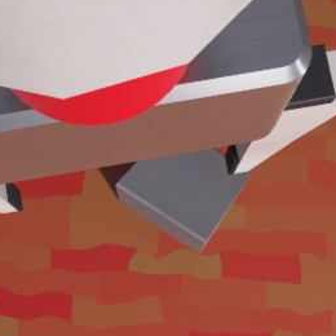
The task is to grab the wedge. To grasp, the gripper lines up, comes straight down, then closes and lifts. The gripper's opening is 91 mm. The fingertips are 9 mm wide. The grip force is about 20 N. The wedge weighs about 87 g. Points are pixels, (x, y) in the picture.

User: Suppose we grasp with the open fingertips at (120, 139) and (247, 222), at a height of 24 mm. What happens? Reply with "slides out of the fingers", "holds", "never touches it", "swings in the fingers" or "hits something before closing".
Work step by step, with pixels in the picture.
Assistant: Way in: clear.
The fingers overlap it by 7 mm from their tips.
Width at the pads: 59 mm
Once gripped, the pads press on it head-on.
Weight: about 87 g
Center of mass: (179, 194), 7 mm horizontally from the middle of where it's gripped
The pads can hold that.
Answer: holds
